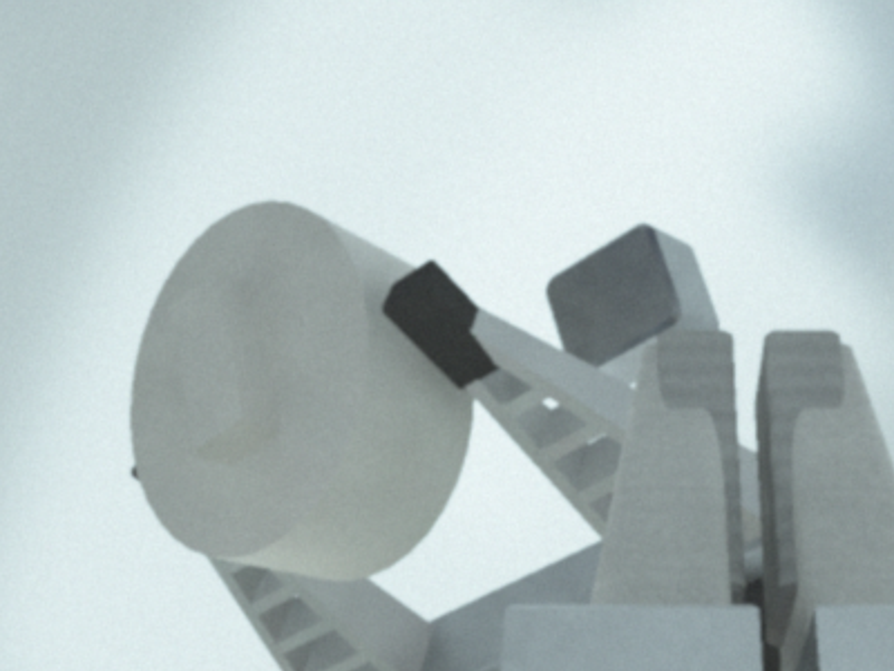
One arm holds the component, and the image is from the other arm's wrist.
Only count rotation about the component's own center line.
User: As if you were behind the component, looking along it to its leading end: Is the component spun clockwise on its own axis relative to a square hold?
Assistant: Yes

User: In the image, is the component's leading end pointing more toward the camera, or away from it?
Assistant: Toward

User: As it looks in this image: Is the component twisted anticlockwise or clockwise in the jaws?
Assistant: Anticlockwise
